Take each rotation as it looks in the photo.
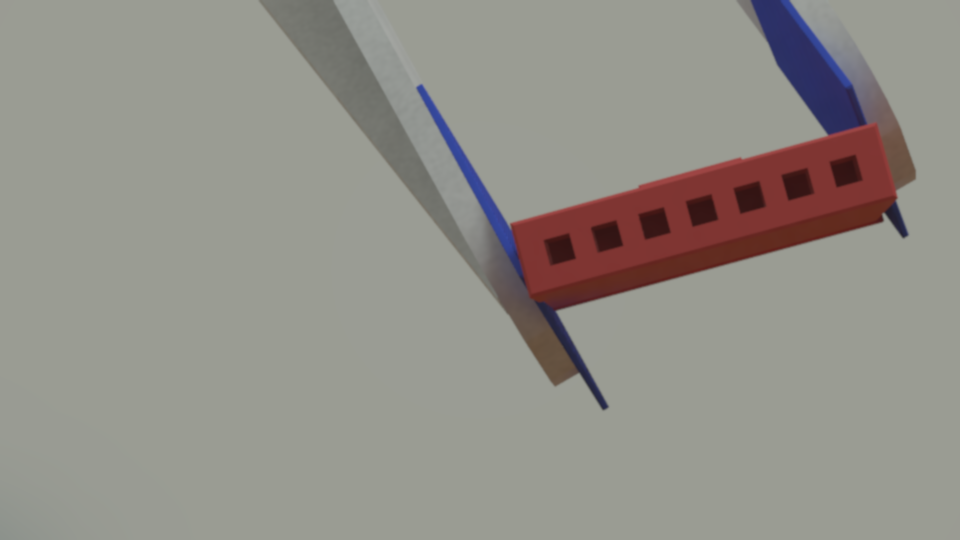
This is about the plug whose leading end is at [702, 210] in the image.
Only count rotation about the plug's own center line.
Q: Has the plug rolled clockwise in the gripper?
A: Yes
